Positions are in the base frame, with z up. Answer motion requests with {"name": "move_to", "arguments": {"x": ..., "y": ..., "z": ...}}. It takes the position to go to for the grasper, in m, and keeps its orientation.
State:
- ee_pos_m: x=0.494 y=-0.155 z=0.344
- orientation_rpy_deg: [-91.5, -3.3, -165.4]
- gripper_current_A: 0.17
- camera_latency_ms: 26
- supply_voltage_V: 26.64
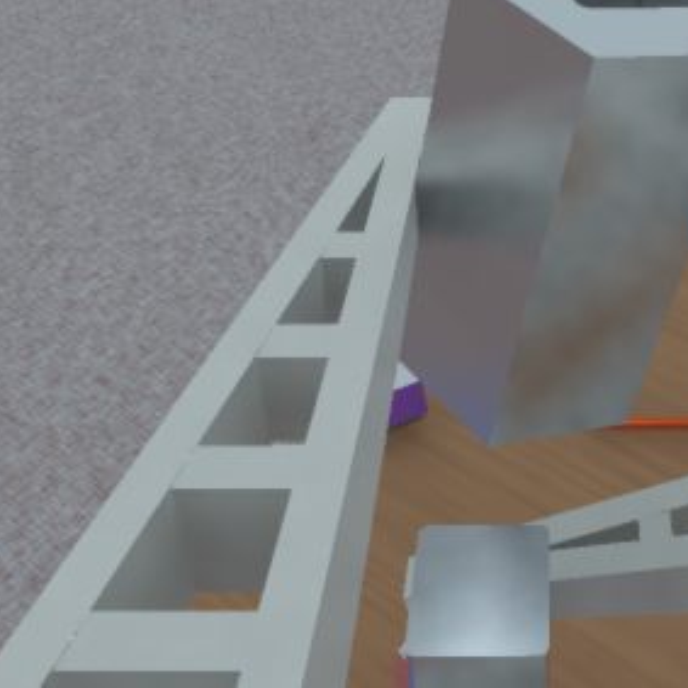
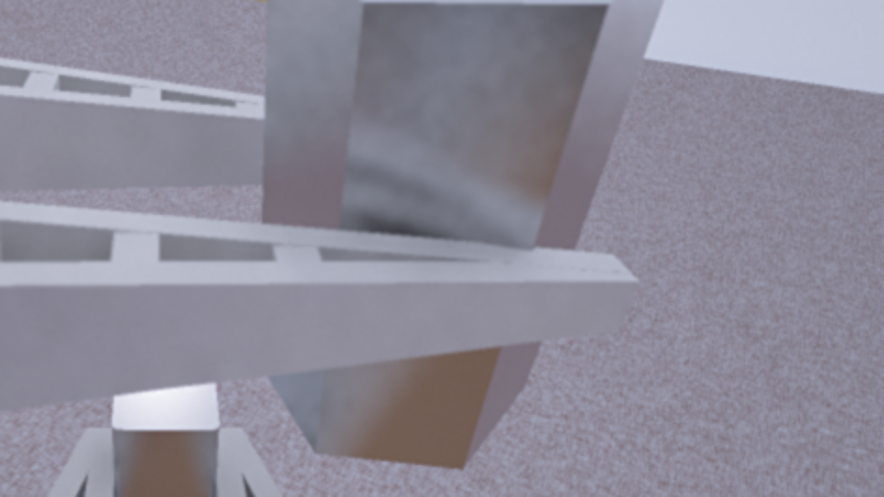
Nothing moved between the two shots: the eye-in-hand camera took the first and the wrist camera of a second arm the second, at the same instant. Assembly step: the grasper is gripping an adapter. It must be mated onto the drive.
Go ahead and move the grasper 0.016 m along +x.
{"name": "move_to", "arguments": {"x": 0.510, "y": -0.155, "z": 0.344}}
